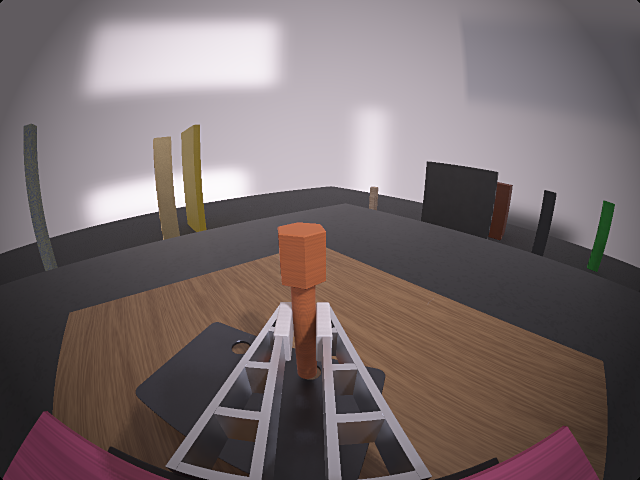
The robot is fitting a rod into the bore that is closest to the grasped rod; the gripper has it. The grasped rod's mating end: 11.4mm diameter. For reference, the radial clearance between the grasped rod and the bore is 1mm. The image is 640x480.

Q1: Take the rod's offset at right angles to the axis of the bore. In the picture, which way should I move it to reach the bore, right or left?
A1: right
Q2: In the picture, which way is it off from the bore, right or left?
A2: left
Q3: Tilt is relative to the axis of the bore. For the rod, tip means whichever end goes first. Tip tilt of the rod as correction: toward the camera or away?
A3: As correction, the tip should be tilted 1.5° away from the camera.
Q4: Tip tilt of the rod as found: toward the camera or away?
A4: As found, the tip is tilted 1.5° toward the camera.
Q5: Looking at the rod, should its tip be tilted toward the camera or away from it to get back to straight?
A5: away
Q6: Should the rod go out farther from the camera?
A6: Yes
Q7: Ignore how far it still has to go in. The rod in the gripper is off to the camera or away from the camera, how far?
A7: To the camera, 5.4 mm.
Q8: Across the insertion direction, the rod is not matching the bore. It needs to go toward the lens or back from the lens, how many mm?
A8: Back from the lens, 5.4 mm.
